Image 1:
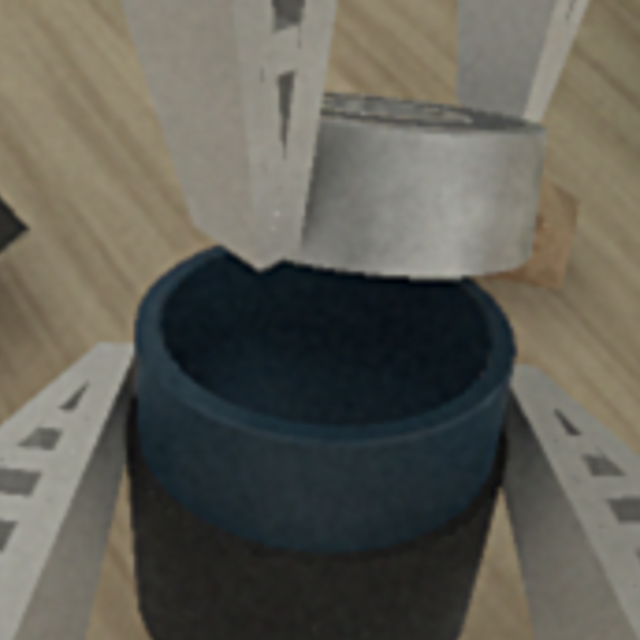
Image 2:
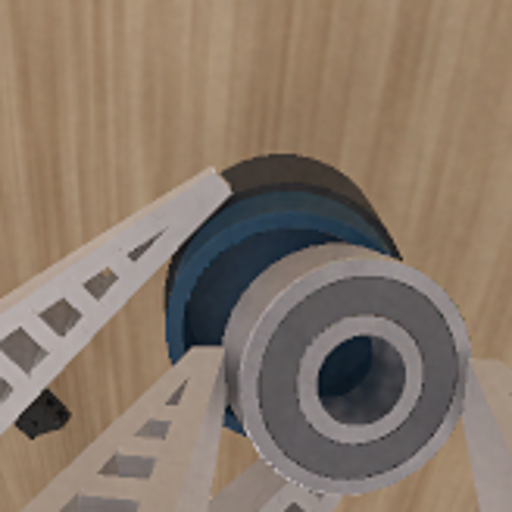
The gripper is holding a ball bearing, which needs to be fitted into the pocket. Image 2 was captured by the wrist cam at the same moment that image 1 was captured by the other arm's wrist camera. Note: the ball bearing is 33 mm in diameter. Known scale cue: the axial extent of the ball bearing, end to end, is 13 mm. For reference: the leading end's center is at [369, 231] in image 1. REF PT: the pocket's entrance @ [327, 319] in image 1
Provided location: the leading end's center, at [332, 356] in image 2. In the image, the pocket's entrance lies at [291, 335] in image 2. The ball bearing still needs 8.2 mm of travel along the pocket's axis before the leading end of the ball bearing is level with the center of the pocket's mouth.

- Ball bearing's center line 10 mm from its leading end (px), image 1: [379, 133]
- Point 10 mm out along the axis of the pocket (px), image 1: [334, 231]
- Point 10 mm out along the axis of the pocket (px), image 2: [295, 362]
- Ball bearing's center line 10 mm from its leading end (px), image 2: [355, 375]
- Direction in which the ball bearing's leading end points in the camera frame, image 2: [-0.31, -0.12, 0.94]
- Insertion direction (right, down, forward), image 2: [-0.10, -0.28, 0.96]
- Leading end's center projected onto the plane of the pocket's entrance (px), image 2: [327, 334]
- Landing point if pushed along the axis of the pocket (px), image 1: [362, 300]

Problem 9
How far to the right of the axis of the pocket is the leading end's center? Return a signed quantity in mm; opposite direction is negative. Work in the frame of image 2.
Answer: 5

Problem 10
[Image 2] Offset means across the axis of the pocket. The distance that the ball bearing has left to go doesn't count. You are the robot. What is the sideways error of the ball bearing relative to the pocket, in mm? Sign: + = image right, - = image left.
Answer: +5 mm

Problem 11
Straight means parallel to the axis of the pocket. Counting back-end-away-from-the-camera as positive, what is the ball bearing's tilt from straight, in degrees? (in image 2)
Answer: -6 degrees

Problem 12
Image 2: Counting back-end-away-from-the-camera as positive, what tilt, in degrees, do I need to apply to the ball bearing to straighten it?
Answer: 6 degrees

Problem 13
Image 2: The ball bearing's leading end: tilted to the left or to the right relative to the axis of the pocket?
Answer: Left

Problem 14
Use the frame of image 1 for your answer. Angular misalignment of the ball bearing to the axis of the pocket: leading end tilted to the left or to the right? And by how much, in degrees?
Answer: Left, 1°

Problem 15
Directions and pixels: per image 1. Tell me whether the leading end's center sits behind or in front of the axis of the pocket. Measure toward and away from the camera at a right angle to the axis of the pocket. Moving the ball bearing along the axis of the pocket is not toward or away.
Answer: Behind

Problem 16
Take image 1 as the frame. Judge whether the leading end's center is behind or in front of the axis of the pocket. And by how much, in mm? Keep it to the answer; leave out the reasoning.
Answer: Behind, 4 mm
